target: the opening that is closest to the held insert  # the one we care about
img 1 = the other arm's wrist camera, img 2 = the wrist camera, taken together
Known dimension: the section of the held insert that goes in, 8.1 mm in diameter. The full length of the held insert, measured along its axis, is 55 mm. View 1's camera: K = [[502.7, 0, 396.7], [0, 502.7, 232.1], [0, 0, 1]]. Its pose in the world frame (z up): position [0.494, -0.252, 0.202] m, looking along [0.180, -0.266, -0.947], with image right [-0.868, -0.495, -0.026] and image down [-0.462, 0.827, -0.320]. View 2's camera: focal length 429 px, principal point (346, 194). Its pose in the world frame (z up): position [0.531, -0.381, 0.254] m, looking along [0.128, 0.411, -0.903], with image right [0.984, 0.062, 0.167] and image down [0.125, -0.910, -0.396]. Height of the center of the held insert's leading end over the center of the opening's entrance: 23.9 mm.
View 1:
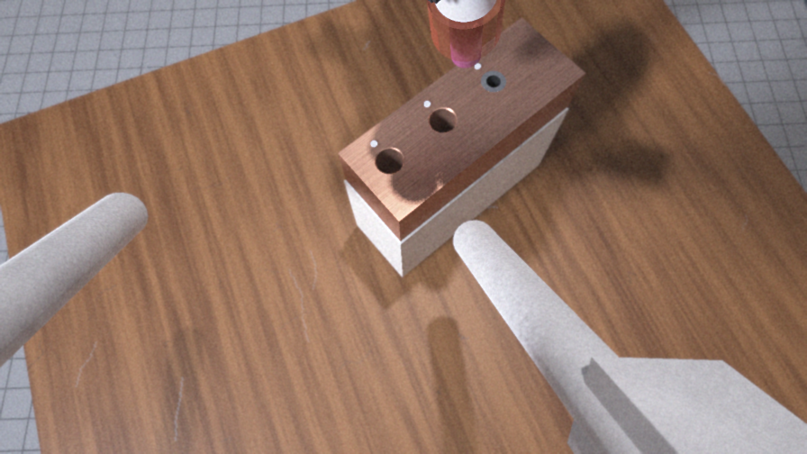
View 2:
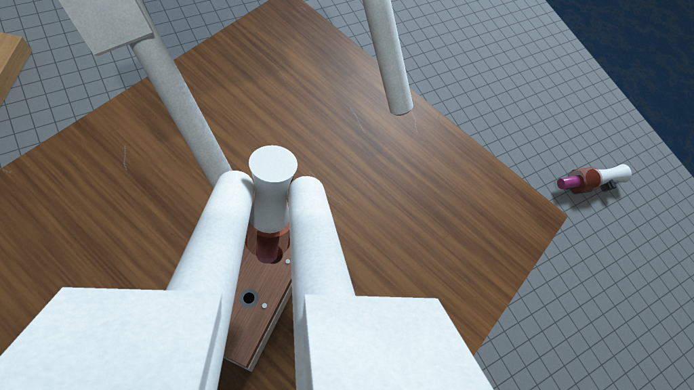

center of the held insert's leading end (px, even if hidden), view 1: (466, 54)
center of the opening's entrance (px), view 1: (442, 120)
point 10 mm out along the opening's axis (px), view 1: (444, 101)
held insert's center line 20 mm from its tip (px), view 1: (465, 12)
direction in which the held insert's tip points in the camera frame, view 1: [0.14, 0.14, 0.98]
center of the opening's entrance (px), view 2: (272, 254)
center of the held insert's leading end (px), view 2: (266, 254)
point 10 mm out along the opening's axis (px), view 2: (273, 247)
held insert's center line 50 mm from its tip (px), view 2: (272, 173)
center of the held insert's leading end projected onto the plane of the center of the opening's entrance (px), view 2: (266, 269)
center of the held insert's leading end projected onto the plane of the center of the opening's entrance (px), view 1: (458, 105)
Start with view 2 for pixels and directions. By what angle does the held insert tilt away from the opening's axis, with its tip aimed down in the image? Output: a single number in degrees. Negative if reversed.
12.5
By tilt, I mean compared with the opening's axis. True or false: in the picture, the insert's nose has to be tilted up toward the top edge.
True
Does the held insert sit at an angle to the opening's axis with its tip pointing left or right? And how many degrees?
left, 1.1 degrees
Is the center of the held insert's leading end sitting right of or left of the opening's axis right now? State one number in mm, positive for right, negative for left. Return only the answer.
-2.1
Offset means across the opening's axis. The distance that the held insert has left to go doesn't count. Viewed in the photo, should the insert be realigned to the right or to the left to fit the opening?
Right
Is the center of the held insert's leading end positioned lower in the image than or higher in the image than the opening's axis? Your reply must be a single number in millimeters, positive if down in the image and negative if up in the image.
6.9
